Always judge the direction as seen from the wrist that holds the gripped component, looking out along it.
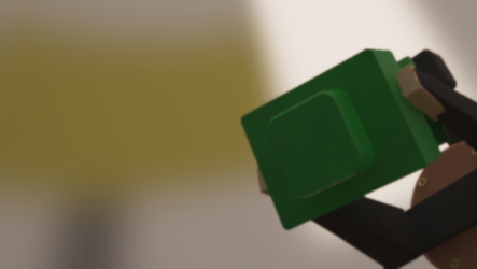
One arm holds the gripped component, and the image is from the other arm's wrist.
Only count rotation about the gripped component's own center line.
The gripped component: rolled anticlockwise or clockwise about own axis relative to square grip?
Anticlockwise

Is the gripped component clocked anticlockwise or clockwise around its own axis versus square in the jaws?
Anticlockwise
